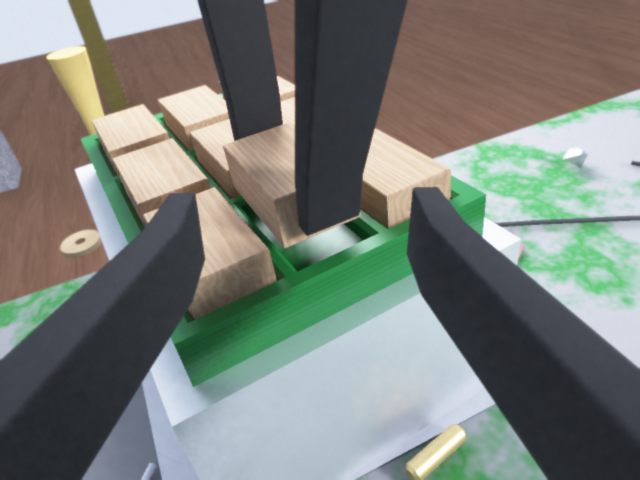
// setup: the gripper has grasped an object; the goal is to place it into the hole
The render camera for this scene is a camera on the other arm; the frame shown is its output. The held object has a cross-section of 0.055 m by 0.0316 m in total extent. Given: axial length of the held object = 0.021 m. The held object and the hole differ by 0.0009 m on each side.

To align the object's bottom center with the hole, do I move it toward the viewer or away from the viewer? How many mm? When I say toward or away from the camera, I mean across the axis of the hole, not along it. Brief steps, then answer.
Bottom at [292, 201], hole at [300, 216]
Gap along the axis ≈ 8.7 mm
Pushed straight in, it lands at [295, 218]
Its miss has a component of 1.0 px toward the viewer
Scale that way ≈ 1.34 px/mm
Offset = 1.0 / 1.34 = 0.7 mm
Answer: 0.7 mm away
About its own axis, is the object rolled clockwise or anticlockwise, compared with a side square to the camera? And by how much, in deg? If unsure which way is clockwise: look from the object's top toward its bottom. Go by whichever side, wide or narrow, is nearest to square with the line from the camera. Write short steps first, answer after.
Across its bottom, its midline runs from [258, 214] to [325, 188]
Square to the camera, that would run from [255, 208] to [329, 193]
So it's rolled about 19° anticlockwise
Answer: 19° anticlockwise
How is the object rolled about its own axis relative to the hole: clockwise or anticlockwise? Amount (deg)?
3° clockwise
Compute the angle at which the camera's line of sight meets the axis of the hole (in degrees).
56
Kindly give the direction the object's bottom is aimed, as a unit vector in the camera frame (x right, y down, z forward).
[0.14, 0.80, 0.58]
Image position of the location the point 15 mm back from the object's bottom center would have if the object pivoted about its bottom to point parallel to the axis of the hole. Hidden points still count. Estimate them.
[286, 168]
